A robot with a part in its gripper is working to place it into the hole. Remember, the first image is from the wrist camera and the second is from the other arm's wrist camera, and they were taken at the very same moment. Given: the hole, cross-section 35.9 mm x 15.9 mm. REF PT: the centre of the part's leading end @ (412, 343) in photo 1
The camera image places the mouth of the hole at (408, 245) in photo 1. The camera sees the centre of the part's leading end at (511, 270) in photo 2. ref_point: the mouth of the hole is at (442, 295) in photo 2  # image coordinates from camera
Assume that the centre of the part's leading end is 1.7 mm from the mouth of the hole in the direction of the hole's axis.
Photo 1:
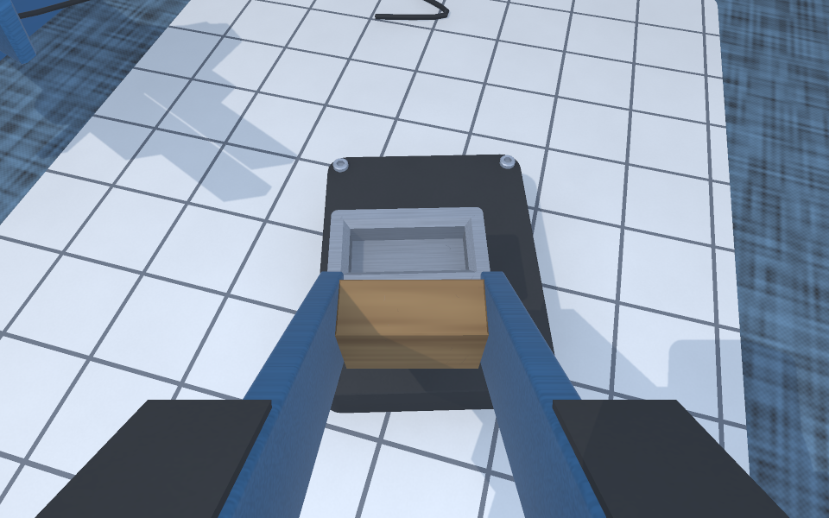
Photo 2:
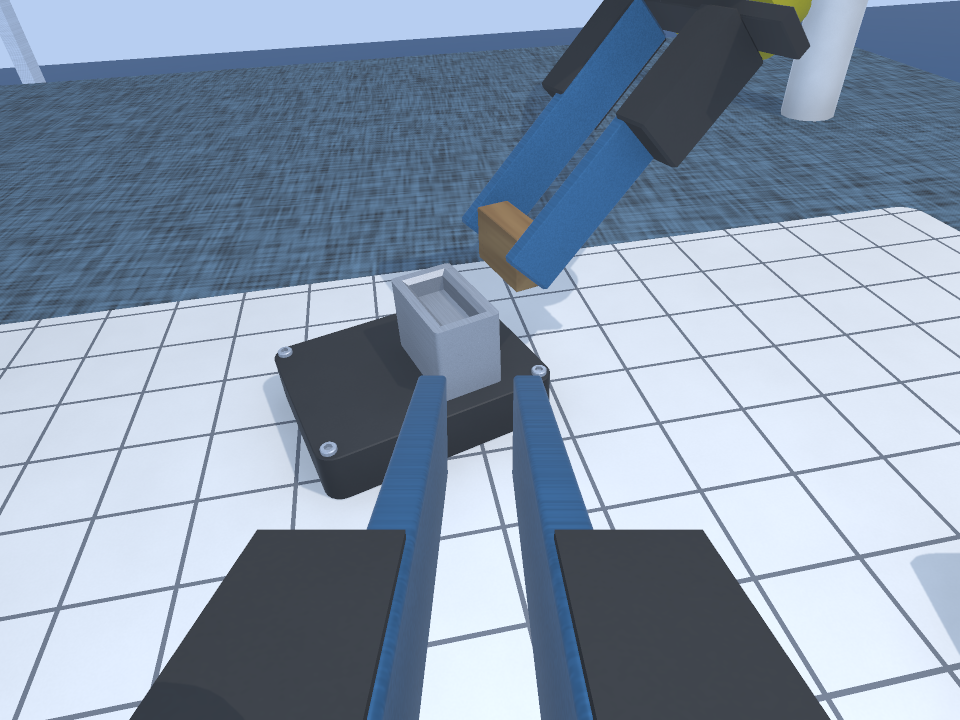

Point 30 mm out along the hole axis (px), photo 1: (407, 180)
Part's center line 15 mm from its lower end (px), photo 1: (412, 320)
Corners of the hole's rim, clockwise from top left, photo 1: (349, 224), (465, 222), (469, 266), (347, 269)
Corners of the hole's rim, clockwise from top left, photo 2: (407, 281), (442, 271), (480, 310), (443, 322)
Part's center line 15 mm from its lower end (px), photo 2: (511, 237)
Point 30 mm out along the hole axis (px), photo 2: (435, 226)
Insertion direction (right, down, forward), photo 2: [0.05, 0.79, 0.61]
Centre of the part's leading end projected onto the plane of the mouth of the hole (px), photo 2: (511, 273)
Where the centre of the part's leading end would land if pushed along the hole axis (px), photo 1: (412, 346)
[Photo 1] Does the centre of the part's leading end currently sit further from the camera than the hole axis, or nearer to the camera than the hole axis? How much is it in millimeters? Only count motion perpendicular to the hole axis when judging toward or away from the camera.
32.4 mm nearer
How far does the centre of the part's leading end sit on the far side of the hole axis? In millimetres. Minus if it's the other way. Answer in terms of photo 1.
-32.4
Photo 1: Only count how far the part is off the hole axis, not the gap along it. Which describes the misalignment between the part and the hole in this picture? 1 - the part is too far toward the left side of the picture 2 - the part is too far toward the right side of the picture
2
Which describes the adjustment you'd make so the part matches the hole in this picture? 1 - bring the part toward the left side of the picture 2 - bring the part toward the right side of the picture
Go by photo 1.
1
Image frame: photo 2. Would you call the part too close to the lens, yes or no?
No
